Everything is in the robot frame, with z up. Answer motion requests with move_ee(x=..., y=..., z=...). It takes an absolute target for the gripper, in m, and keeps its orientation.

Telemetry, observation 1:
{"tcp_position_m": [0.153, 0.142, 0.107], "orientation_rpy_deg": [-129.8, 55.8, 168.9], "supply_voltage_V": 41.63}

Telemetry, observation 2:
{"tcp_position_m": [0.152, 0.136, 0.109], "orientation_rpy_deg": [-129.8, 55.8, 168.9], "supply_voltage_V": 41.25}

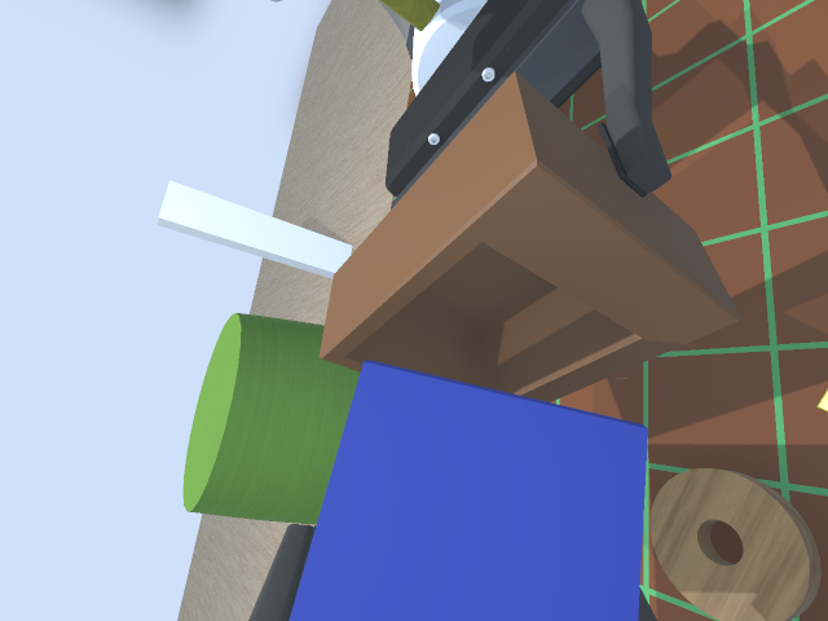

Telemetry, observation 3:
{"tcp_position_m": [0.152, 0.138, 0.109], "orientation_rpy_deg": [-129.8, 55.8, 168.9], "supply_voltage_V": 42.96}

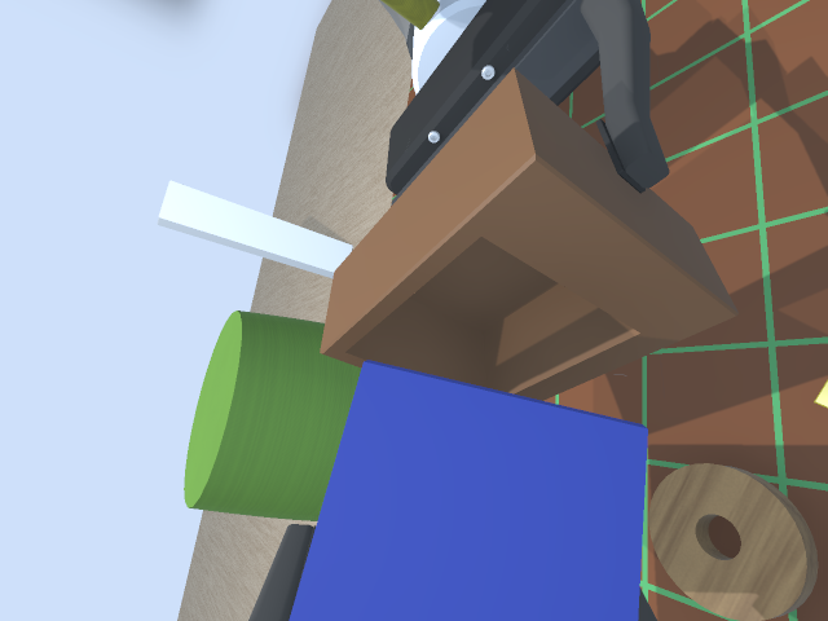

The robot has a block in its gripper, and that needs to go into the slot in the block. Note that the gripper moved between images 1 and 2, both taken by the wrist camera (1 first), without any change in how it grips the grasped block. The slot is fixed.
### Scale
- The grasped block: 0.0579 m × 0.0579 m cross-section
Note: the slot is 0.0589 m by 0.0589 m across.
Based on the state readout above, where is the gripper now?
[0.152, 0.138, 0.109]
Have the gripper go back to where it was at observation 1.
move_ee(x=0.153, y=0.142, z=0.107)
